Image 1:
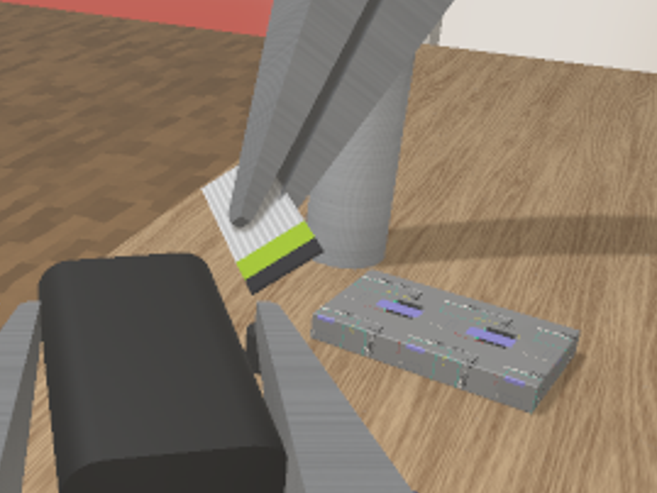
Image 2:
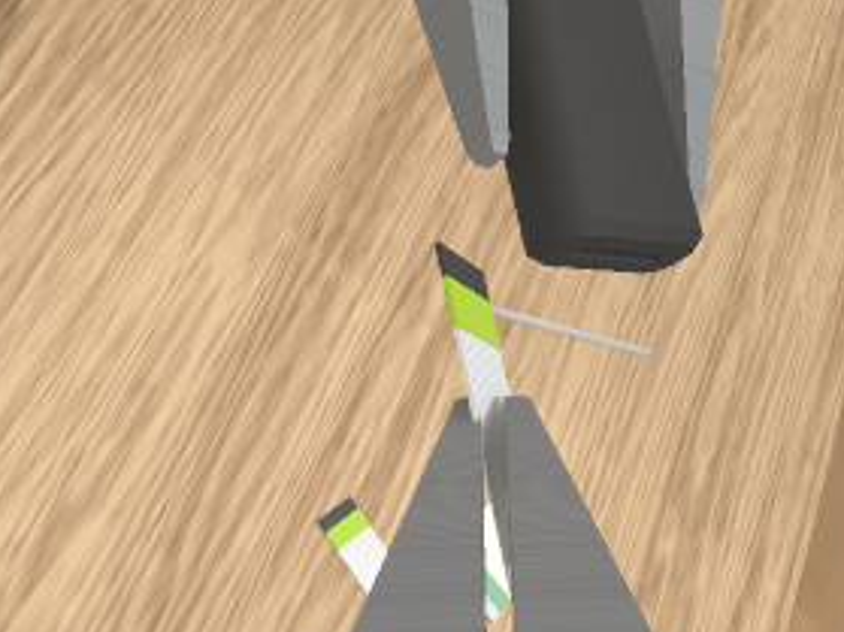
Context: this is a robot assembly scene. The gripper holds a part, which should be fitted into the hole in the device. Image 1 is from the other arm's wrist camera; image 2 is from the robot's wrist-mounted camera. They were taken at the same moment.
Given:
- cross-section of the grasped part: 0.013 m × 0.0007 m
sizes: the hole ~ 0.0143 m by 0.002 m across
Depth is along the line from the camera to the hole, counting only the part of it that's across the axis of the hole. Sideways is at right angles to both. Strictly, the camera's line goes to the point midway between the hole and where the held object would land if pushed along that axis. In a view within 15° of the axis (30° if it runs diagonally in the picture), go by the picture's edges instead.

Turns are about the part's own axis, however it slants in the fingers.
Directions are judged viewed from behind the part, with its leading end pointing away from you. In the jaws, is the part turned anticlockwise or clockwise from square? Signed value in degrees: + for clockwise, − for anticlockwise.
-22

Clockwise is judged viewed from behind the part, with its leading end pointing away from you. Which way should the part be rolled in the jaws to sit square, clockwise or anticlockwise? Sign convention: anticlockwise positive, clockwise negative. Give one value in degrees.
-22
